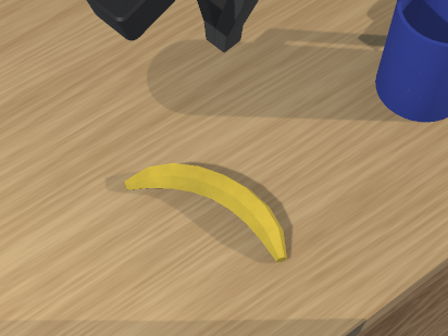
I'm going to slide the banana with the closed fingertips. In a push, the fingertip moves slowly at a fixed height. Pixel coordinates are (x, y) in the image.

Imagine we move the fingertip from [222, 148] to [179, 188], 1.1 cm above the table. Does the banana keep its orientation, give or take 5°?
No.
